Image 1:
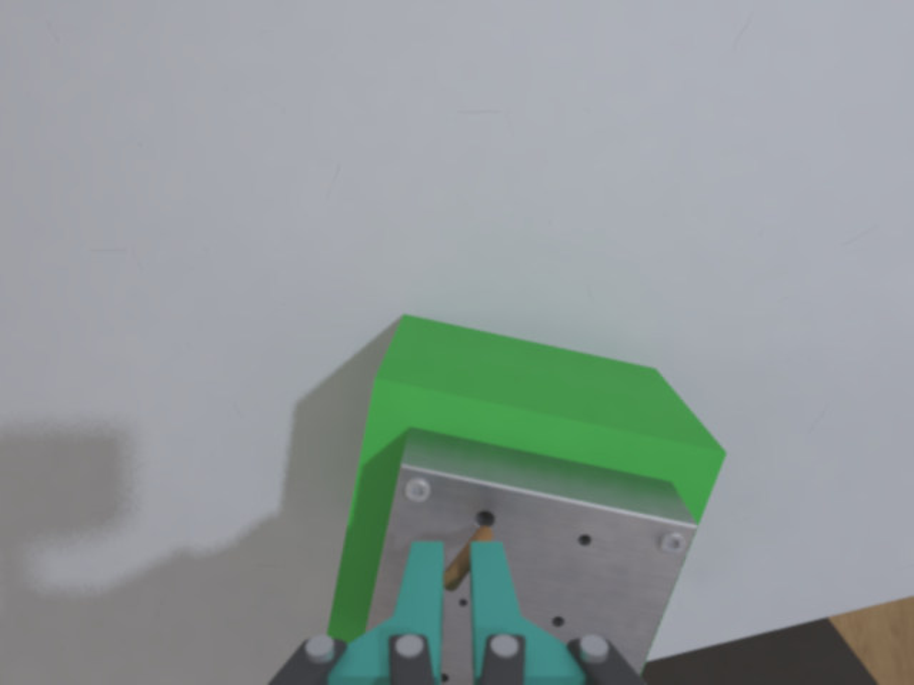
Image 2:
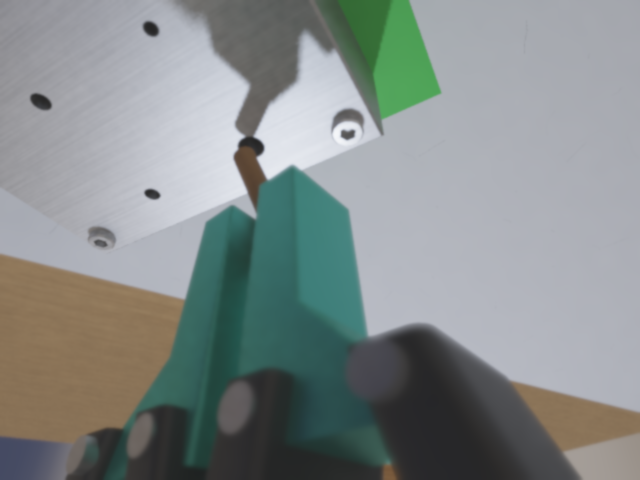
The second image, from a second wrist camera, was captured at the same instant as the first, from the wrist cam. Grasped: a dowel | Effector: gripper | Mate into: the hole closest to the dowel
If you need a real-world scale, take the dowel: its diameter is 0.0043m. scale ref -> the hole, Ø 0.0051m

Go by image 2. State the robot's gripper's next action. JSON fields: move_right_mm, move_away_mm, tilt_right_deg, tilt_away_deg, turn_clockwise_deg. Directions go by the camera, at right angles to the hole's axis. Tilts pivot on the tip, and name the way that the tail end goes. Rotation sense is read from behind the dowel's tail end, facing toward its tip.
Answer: {"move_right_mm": 1.1, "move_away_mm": 0.9, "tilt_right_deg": -20, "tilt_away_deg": 8, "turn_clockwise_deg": 0}
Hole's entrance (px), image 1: (485,519)
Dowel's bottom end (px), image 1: (484,534)
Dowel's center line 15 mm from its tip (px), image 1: (466,558)
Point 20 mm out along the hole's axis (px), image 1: (486,570)
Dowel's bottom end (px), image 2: (243,156)
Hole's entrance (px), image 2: (251,147)
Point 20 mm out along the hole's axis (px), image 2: (241,223)
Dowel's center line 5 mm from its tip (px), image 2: (251,171)
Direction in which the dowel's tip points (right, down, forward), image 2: [-0.37, -0.69, 0.62]
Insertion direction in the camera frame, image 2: [-0.02, -0.78, 0.63]
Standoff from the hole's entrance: 4.1 mm
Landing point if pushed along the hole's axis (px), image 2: (245,142)
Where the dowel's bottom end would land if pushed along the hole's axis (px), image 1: (484,524)
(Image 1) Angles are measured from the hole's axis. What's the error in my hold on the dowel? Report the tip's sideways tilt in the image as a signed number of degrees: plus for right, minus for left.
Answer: 17°
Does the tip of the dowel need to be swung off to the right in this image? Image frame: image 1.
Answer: No.
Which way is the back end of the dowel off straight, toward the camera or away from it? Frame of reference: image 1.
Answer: Toward the camera, by 13°.
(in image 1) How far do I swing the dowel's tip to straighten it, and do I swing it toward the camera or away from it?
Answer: 13°, toward the camera
